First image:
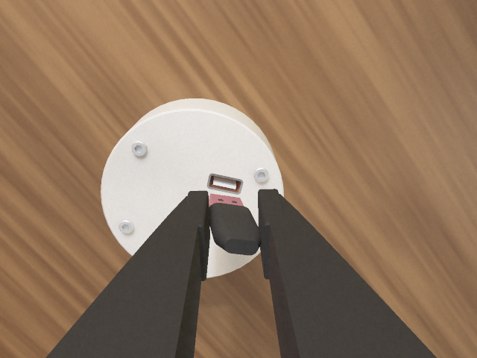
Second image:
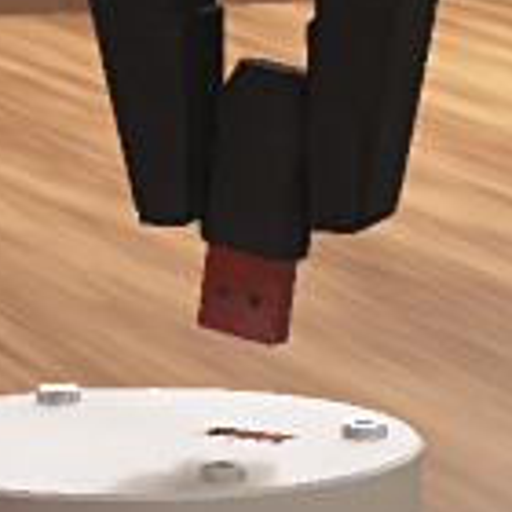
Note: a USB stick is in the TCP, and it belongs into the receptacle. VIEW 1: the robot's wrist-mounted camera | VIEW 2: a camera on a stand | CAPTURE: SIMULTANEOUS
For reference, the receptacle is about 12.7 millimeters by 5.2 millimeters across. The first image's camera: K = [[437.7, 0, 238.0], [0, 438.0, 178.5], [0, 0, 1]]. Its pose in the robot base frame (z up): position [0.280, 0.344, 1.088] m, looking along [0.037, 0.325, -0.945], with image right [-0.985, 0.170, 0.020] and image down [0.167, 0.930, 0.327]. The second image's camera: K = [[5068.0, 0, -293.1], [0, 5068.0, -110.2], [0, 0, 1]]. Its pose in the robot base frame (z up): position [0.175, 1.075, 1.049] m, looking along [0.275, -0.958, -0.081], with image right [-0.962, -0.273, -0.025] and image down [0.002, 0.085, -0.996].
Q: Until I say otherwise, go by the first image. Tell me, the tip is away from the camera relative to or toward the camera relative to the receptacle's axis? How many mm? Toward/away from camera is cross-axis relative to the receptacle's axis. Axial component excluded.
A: Away, 1.8 mm
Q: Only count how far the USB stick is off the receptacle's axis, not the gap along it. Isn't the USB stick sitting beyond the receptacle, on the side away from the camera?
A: Yes
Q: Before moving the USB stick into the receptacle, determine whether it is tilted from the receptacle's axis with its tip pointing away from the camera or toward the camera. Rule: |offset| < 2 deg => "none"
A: none
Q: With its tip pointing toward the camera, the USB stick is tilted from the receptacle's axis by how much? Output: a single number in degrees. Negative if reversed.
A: 1
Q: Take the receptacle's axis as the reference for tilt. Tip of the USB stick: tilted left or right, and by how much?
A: Left by 9°
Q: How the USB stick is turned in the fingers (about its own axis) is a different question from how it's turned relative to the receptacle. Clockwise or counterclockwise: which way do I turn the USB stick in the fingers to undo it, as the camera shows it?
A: counterclockwise
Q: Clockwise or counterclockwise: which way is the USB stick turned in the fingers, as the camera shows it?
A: clockwise
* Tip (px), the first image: (224, 200)
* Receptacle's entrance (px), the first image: (225, 184)
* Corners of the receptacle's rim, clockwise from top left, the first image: (211, 175), (241, 181), (238, 192), (208, 186)
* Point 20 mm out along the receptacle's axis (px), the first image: (224, 202)
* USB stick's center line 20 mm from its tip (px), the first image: (232, 223)
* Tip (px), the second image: (241, 334)
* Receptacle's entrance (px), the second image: (249, 435)
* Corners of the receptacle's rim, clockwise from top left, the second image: (199, 433), (220, 427), (299, 436), (279, 442)
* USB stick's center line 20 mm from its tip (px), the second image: (260, 190)
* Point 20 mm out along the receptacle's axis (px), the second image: (247, 288)
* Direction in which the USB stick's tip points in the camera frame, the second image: [-0.11, 0.98, 0.16]
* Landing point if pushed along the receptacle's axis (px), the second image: (243, 437)
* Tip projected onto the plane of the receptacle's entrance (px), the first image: (224, 188)
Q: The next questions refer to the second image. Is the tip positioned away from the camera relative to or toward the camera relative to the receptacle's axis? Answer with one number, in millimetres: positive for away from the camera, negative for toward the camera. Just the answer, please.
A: -1.6
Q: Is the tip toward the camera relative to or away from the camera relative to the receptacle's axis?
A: Toward
